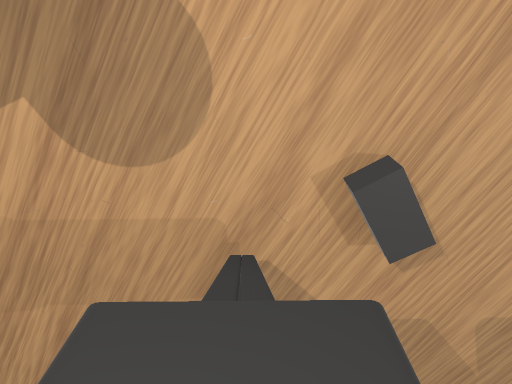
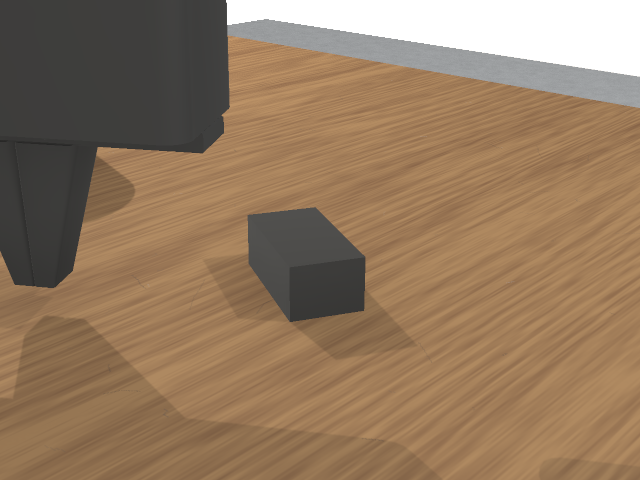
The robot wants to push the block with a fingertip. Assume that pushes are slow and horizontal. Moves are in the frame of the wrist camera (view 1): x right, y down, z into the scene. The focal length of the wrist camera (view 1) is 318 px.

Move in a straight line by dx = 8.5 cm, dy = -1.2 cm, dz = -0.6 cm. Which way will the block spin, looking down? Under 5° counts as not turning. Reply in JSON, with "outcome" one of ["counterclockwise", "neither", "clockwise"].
{"outcome": "counterclockwise"}
